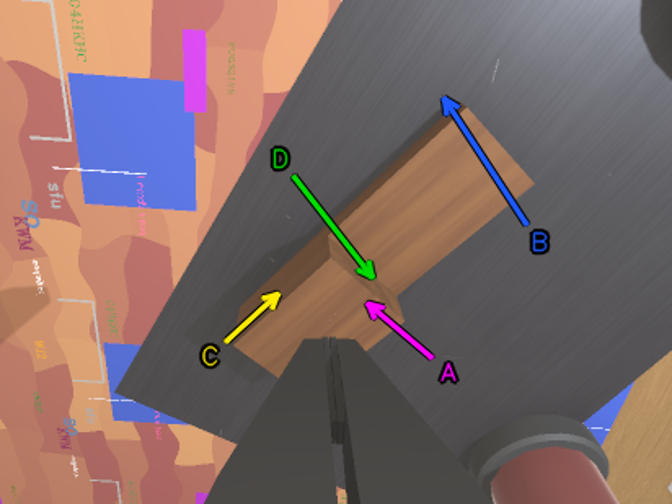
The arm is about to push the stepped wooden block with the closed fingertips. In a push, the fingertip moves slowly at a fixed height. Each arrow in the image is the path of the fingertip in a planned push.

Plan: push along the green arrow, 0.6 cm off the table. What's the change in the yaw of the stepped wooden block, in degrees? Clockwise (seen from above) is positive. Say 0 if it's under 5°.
29

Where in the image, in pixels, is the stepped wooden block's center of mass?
(347, 282)

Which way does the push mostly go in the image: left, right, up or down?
down

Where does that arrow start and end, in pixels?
From (294, 177) to (372, 276)
